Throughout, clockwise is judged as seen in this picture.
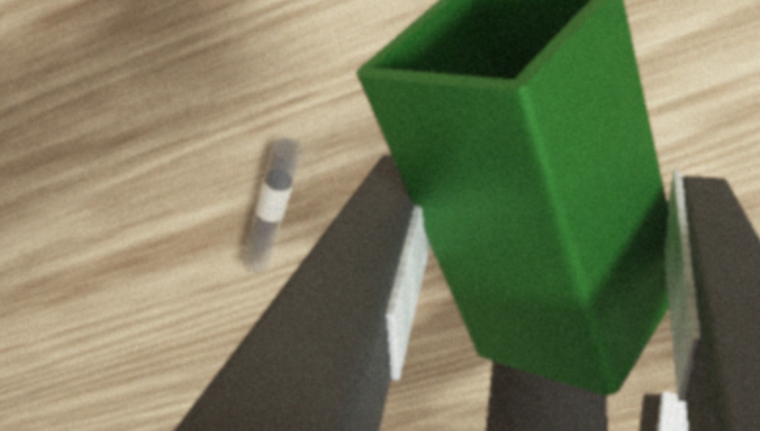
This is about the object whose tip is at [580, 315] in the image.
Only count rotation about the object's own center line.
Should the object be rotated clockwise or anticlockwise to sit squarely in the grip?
Anticlockwise

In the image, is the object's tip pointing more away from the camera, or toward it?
Away
